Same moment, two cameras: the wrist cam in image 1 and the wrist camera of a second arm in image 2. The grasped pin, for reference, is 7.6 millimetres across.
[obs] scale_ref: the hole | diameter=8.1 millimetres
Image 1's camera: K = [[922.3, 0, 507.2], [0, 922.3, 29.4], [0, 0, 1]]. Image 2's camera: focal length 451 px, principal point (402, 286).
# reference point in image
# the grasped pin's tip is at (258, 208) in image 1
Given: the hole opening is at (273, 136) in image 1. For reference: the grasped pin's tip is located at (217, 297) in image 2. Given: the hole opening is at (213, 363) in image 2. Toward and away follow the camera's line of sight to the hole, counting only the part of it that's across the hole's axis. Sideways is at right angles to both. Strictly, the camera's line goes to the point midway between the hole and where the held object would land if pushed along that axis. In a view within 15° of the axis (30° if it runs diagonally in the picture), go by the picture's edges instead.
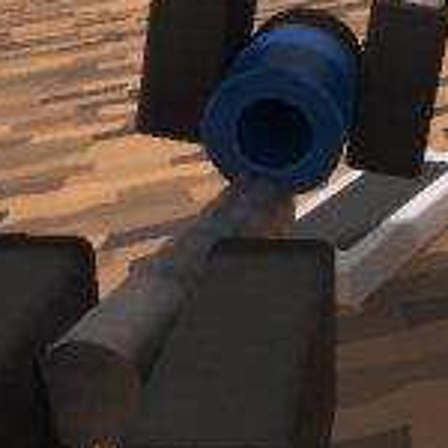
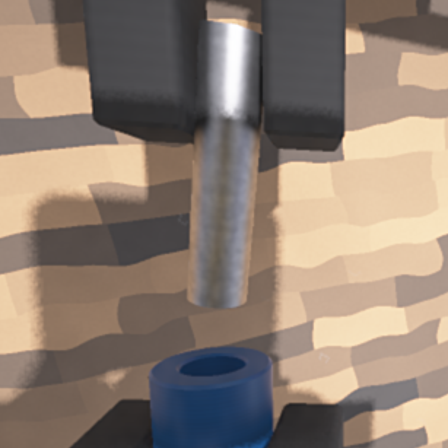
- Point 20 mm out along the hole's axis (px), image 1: (229, 234)
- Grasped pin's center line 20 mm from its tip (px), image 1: (174, 300)
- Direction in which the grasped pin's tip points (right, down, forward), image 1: [0.06, -0.16, 0.98]
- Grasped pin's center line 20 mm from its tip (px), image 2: (227, 148)
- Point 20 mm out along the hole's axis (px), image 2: (206, 210)
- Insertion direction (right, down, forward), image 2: [-0.03, 0.98, 0.18]
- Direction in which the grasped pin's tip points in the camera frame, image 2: [-0.18, 0.94, 0.29]
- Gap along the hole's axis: 8 mm
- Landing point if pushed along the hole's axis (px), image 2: (219, 353)
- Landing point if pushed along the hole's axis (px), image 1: (273, 171)

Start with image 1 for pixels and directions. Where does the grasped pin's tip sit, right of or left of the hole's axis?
Right

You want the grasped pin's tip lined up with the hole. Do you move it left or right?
Left

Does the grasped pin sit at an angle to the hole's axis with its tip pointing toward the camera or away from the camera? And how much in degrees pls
5° away

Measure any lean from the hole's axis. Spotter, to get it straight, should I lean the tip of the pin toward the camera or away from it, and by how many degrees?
Toward the camera, 5°

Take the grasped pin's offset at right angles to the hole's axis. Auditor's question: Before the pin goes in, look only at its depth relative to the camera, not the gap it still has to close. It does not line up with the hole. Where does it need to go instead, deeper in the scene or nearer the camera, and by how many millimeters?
Nearer the camera, 4 mm

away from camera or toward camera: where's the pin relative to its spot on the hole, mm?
away from camera, 4 mm

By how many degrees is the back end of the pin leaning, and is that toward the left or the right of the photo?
10°, toward the left.

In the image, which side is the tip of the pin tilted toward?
Right
